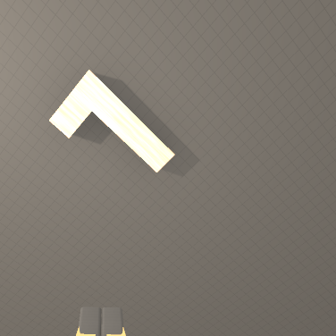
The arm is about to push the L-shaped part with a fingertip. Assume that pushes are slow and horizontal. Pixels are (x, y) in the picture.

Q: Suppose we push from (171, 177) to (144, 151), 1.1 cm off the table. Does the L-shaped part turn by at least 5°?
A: No.
